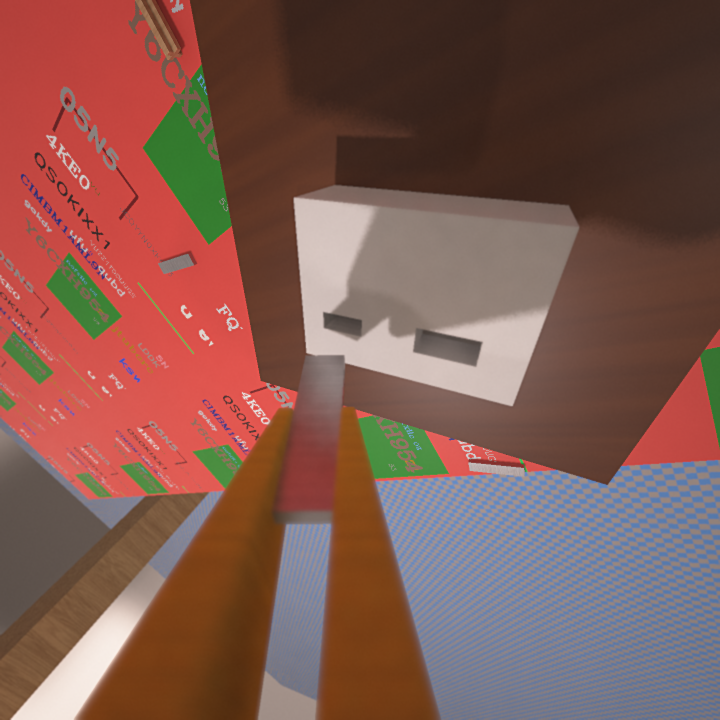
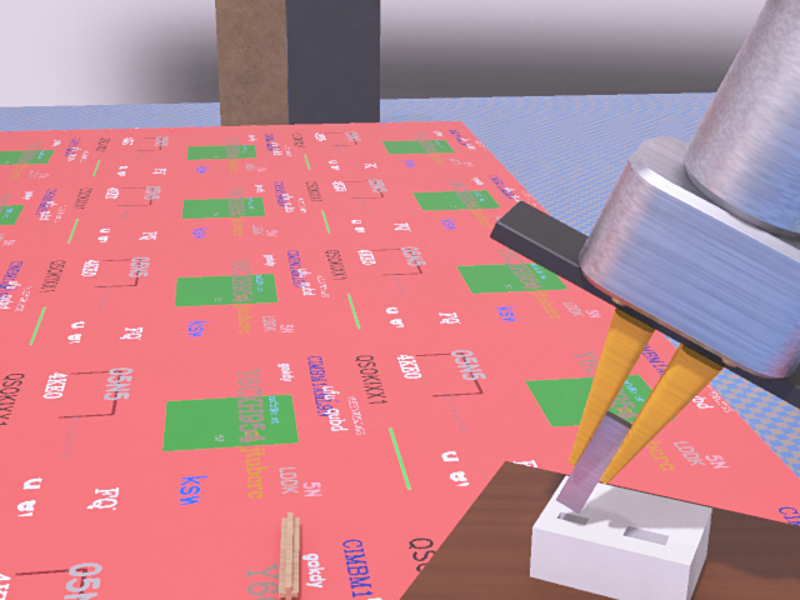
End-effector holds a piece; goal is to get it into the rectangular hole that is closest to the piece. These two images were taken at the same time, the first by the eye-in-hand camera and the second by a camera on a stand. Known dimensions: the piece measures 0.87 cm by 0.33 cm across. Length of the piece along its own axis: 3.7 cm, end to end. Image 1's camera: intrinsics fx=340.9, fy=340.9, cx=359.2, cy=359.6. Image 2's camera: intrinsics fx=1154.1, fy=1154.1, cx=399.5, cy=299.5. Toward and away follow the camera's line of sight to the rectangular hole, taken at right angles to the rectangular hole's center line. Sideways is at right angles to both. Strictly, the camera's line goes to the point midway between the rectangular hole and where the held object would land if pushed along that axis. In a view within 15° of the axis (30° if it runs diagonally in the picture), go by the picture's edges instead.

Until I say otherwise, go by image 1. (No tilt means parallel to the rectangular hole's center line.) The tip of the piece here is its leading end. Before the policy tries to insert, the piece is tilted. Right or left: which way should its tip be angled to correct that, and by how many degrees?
Right, 19 degrees
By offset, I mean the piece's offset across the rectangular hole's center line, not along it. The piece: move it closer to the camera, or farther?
Closer
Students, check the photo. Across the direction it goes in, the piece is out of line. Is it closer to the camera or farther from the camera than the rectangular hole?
Farther
